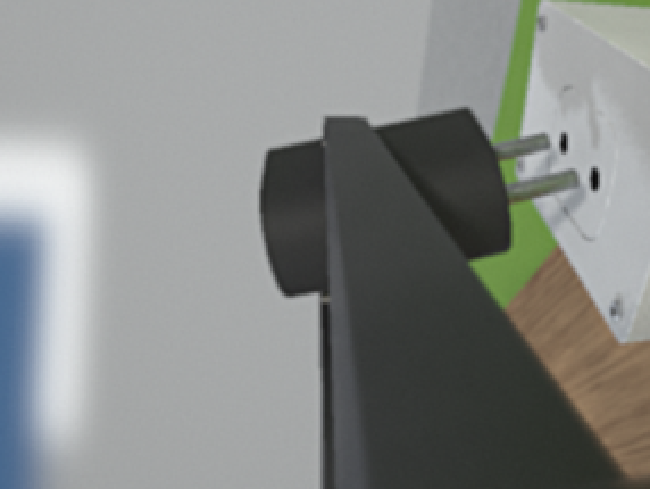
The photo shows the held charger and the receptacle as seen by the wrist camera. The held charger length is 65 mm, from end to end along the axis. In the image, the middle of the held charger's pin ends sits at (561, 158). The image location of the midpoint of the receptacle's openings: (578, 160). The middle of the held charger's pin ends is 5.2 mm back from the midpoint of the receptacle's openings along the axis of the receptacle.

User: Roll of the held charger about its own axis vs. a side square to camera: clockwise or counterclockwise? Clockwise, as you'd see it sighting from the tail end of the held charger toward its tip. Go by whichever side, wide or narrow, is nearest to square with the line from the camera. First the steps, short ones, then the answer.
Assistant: Across its tip, its midline runs from (561, 149) to (562, 166)
Square to the camera, that would run from (559, 149) to (563, 167)
So it's rolled about 30° clockwise
So: clockwise
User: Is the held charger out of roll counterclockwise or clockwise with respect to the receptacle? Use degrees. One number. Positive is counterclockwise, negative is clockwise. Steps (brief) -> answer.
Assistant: Across its tip, its midline runs from (561, 149) to (562, 166)
Matched to the receptacle, that would run from (561, 149) to (562, 166)
So it's rolled about 0°
So: 0
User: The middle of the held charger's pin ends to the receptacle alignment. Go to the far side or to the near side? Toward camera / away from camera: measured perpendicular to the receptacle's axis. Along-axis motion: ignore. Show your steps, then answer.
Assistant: Tip at (561, 158), receptacle at (578, 160)
Gap along the axis ≈ 5.2 mm
Pushed straight in, it lands at (582, 158)
Its miss has a component of 4.1 px to the near side
Scale that way ≈ 1.83 px/mm
Offset = 4.1 / 1.83 = 2.2 mm
So: far side
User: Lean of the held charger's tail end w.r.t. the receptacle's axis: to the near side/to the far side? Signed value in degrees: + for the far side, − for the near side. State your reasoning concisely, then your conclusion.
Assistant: If it were straight, the held charger would be seen about 67° from end-on
It's seen about 74° from end-on
Its tail end leans 74 - 67 = 7° to the far side, so its tip points to the near side
So: 7
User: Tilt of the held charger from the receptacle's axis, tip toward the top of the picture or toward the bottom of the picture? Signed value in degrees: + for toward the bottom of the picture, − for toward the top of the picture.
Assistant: -13
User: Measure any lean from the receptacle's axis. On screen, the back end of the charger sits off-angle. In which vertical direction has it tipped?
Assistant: Down
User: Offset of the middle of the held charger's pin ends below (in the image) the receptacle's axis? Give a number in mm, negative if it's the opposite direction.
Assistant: -0.5
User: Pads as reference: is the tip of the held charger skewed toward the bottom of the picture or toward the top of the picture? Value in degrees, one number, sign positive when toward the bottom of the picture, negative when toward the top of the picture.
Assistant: -14
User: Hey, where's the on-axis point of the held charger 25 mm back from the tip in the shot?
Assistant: (454, 183)
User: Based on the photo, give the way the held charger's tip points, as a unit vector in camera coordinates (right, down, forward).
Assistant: [0.98, -0.21, -0.05]
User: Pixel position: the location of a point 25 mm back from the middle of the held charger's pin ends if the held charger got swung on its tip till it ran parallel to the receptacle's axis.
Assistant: (454, 158)
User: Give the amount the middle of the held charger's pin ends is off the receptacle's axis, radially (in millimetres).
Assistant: 2.3 mm
